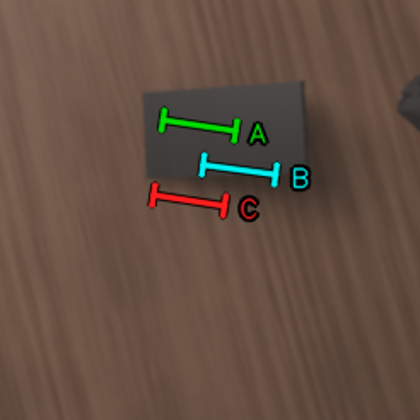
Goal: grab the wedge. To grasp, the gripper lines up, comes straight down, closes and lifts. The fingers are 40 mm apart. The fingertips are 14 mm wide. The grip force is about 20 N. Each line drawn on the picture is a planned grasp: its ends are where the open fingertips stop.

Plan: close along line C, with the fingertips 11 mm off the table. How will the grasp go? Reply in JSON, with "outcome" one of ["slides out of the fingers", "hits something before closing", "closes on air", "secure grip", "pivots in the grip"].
{"outcome": "closes on air"}
